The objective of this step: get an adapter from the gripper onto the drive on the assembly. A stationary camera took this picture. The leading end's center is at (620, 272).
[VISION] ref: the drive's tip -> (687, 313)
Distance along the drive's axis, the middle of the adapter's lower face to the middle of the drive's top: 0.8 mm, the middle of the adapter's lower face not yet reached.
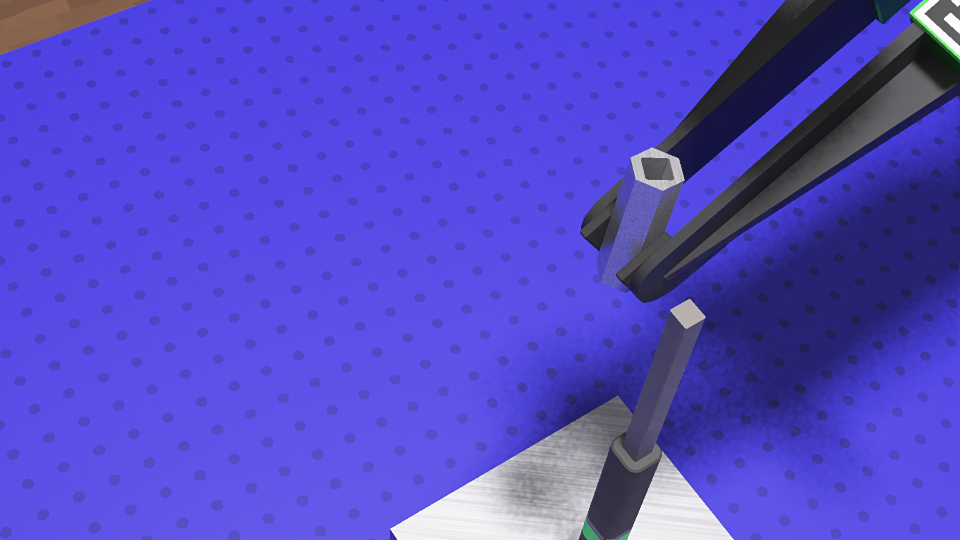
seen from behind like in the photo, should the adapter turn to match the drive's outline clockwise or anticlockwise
anticlockwise
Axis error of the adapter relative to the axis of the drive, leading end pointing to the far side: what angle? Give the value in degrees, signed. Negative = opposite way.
-6
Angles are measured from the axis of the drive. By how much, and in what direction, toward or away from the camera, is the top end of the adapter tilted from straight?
6° away from the camera
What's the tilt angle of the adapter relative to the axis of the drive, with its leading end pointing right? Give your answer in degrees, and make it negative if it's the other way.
-2
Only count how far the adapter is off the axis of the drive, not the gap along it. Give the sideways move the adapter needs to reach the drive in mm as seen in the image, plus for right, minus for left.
+18.6 mm
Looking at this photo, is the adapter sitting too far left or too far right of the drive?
It's sitting too far left.
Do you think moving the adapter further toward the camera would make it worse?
No
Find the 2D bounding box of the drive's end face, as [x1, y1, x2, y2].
[669, 298, 706, 329]
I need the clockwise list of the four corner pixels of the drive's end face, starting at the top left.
(669, 310), (689, 298), (706, 317), (685, 329)
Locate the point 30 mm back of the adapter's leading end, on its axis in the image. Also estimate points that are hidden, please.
(649, 191)
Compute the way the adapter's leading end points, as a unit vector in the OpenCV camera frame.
[-0.15, 0.62, 0.77]
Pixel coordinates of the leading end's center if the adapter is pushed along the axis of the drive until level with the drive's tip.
(619, 274)
